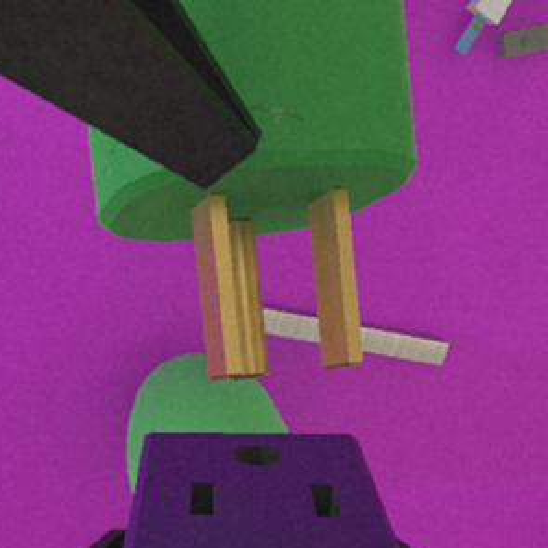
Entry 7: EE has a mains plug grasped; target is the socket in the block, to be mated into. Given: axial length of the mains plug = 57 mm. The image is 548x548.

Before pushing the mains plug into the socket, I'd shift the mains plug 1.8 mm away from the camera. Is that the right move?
Not yet. That move goes the wrong way. Tilt the mains plug's rear end 8 deg right and 20 deg toward the camera, pivoting on its tip. Roll it 18 deg clockwise, as seen from its rear end. Shift the mains plug 1.8 mm toward the camera. Then slide it straight in.
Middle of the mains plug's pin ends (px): (266, 375)
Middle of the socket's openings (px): (261, 477)
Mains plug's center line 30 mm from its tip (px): (238, 89)
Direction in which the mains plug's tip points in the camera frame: [0.10, 0.99, 0.05]
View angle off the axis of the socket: 64 deg
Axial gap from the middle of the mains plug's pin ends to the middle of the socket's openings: 11.1 mm
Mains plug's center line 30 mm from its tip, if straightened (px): (280, 67)
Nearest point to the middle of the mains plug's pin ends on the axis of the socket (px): (265, 381)
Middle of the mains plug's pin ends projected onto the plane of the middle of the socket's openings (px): (262, 470)
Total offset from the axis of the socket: 1.8 mm
